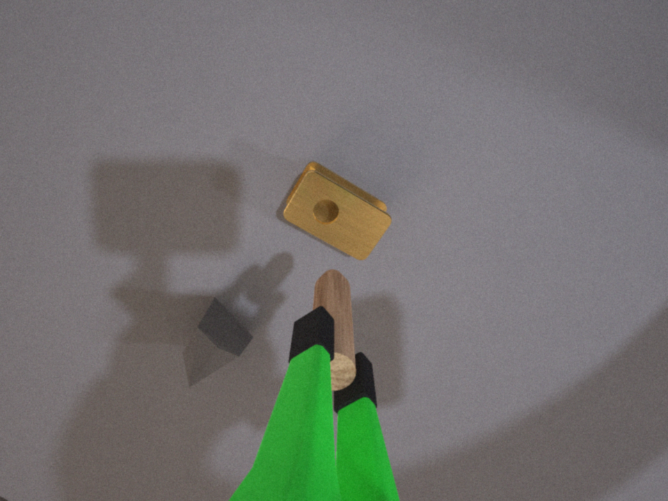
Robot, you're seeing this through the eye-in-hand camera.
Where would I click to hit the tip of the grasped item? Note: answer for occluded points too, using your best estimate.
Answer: [332, 278]

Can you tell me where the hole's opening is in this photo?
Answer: [326, 212]

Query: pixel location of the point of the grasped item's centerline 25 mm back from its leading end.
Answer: [332, 311]

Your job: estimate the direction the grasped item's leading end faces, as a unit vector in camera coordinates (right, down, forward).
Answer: [0.00, -0.42, 0.91]

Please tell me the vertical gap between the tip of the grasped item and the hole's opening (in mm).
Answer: 72.4

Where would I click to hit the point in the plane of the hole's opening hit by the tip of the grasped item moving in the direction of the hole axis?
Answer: [329, 218]

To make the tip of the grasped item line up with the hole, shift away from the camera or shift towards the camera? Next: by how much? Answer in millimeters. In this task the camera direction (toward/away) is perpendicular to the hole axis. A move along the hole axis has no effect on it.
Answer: 4.0 mm towards

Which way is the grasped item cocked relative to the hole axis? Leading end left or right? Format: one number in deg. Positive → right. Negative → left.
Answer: 1

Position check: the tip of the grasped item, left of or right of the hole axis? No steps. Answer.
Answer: Right

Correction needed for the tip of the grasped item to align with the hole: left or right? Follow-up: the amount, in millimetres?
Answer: 2.0 mm left

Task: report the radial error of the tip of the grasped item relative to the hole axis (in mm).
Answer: 4.4

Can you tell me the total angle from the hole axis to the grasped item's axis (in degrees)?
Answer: 2
